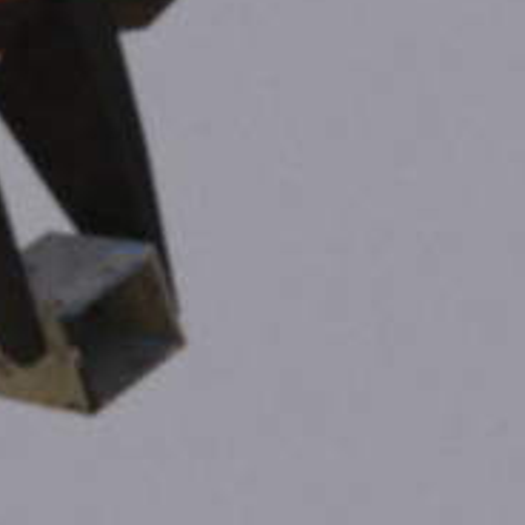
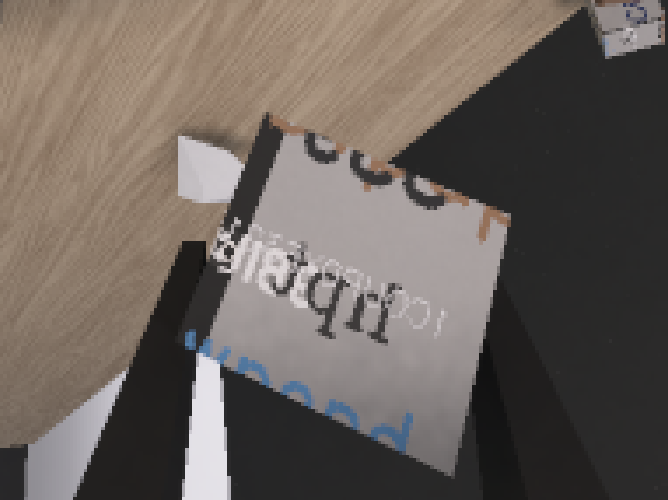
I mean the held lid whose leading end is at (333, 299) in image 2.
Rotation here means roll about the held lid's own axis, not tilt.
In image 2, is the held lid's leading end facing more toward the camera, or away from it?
Away

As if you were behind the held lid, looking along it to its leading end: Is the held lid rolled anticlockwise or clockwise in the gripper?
Clockwise
